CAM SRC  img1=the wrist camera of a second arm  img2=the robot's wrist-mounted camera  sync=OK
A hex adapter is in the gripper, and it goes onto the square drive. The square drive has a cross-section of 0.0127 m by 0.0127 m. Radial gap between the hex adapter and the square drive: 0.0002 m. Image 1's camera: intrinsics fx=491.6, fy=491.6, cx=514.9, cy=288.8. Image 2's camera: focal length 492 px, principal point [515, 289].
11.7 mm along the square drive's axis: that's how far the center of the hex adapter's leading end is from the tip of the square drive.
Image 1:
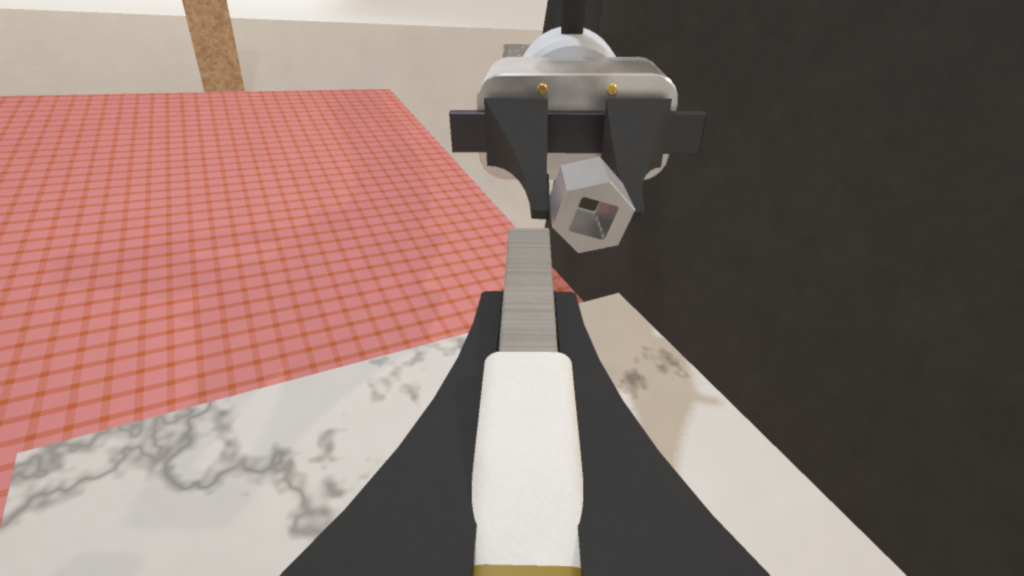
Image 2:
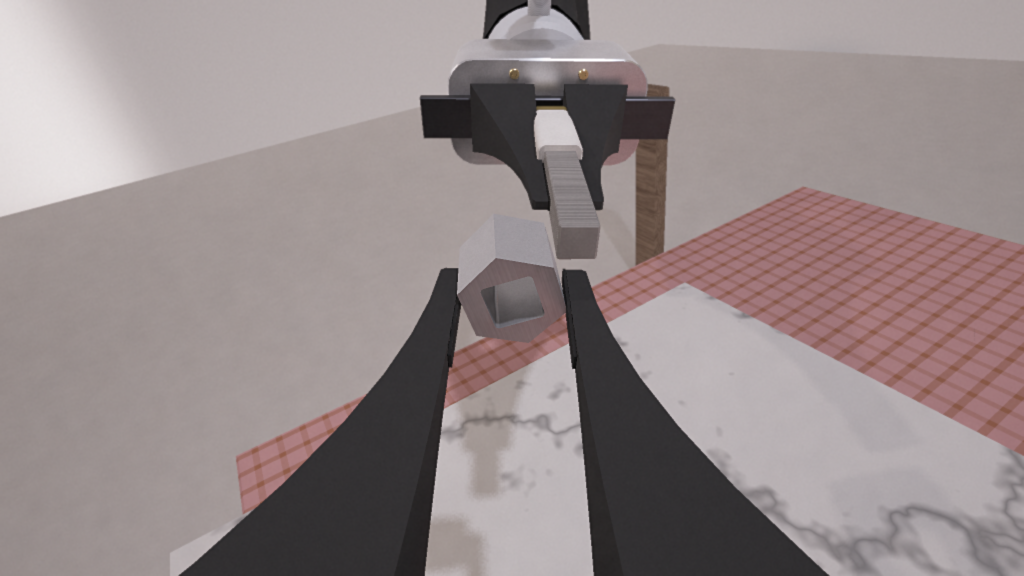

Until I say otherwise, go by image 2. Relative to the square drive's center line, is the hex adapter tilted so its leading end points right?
No

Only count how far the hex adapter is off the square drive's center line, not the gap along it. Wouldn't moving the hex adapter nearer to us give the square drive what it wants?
No

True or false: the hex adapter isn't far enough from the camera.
True

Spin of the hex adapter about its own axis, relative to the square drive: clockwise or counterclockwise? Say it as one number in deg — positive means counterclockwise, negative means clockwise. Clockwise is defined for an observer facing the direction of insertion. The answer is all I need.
17

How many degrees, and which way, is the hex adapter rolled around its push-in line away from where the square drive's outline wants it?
17° counterclockwise.
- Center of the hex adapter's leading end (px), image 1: [593, 219]
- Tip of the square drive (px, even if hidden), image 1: [528, 244]
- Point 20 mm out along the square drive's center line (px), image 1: [528, 216]
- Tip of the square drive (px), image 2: [578, 243]
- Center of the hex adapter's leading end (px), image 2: [508, 255]
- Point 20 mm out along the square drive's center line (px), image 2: [587, 281]
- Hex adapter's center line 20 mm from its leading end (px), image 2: [512, 297]
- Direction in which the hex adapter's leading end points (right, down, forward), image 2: [-0.06, -0.59, 0.81]
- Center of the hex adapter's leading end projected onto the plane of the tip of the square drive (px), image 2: [508, 234]
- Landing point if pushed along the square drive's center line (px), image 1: [597, 235]

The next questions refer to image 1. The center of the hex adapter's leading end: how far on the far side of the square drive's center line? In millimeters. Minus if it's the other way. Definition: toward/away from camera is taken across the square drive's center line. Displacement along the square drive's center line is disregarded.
-0.2

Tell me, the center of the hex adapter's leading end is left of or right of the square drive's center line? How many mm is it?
Right, 21.7 mm
